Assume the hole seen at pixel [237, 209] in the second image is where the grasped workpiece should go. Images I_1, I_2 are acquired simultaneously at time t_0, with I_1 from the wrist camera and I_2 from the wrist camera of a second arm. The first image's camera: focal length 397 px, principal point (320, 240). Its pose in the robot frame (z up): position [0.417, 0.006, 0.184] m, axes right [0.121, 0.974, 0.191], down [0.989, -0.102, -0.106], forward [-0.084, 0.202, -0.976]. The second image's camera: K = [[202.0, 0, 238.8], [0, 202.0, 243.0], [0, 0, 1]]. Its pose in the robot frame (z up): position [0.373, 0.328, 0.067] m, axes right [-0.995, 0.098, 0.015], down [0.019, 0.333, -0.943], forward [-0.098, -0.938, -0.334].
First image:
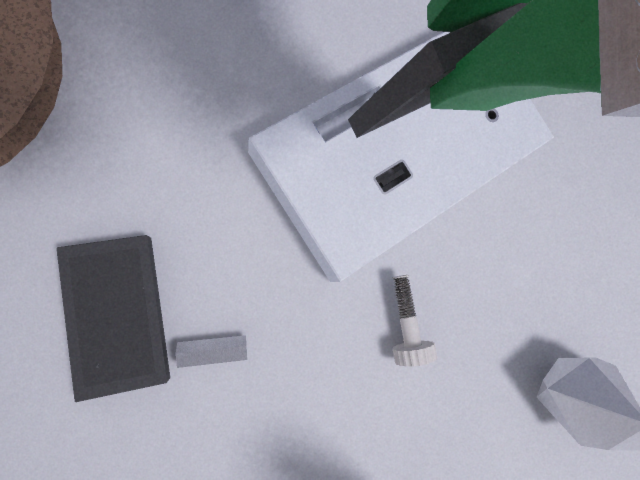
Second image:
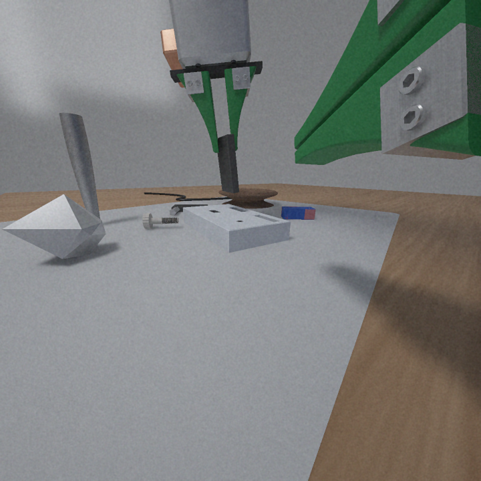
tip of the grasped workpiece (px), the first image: (389, 111)
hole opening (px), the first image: (353, 112)
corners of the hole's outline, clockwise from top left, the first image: (313, 122), (379, 85), (391, 103), (325, 141)
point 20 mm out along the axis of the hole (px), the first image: (366, 91)
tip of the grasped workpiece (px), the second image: (230, 191)
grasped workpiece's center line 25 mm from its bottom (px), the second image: (228, 170)
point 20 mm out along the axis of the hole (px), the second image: (237, 193)
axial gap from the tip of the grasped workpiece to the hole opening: 23.2 mm
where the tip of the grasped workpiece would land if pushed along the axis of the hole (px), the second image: (230, 210)
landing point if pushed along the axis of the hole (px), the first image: (370, 133)

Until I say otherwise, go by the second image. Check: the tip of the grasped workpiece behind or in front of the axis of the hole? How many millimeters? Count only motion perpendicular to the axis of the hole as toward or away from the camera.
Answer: 7.6 mm in front

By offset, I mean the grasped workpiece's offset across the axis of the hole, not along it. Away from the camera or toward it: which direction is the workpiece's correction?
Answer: Away from the camera.

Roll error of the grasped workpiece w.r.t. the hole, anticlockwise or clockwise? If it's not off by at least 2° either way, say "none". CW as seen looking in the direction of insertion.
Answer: clockwise

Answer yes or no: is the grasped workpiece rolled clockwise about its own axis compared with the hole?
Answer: yes

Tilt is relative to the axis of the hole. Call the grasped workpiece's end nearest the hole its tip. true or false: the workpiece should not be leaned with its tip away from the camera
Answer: true

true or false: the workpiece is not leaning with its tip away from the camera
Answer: false

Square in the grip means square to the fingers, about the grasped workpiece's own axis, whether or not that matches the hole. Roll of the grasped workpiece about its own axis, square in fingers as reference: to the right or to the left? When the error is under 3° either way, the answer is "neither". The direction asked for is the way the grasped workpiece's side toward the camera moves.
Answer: right

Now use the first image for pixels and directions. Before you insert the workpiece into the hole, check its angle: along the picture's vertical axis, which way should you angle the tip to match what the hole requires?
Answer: Down

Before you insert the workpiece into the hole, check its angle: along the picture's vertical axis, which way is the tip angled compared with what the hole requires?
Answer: Up
